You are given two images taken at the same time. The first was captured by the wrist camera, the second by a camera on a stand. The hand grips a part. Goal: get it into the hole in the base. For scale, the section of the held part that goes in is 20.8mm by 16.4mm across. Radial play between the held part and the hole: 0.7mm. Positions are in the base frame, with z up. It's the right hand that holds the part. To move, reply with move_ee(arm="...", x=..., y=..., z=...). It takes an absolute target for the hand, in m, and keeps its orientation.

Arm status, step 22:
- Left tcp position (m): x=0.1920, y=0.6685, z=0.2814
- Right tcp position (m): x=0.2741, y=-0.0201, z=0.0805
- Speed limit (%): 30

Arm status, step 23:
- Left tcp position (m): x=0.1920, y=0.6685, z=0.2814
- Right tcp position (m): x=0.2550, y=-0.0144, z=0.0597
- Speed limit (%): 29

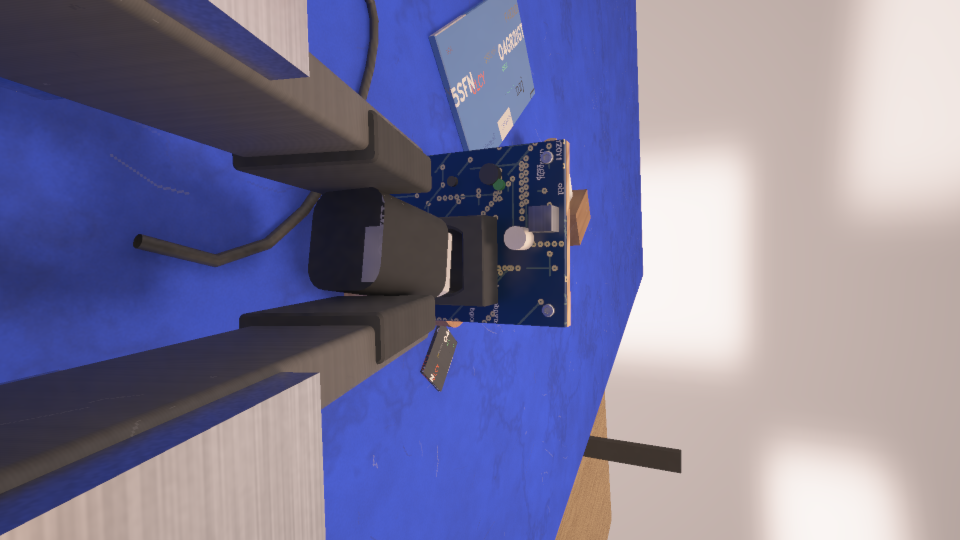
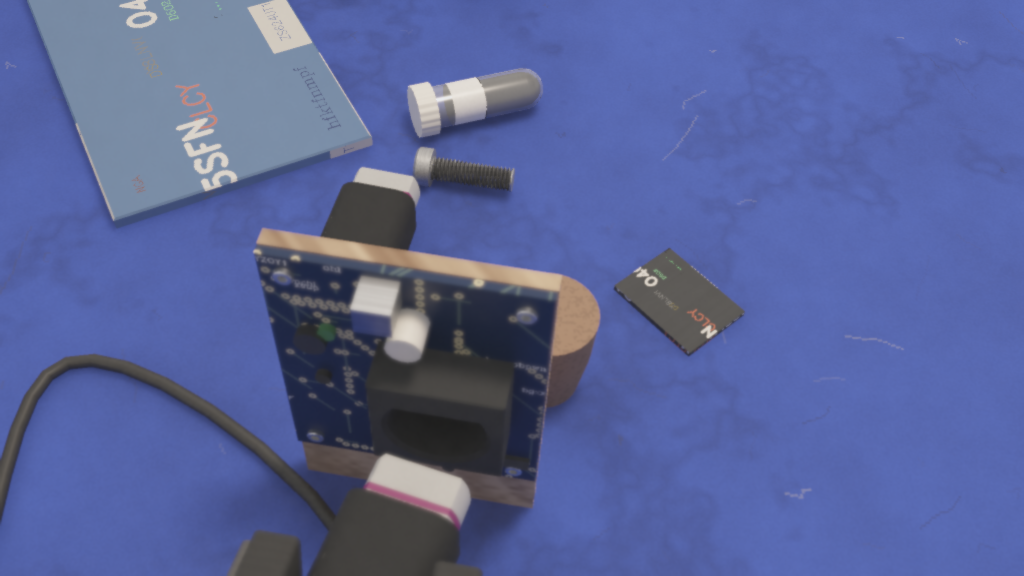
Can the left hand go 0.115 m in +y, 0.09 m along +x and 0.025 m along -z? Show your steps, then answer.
Now at x=0.1920, y=0.6685, z=0.2814
Move by x=0.0900, y=0.1150, z=-0.0250
x: 0.1920 + 0.0900 = 0.2820
y: 0.6685 + 0.1150 = 0.7835
z: 0.2814 - 0.0250 = 0.2564
Answer: move_ee(arm="left", x=0.2820, y=0.7835, z=0.2564)
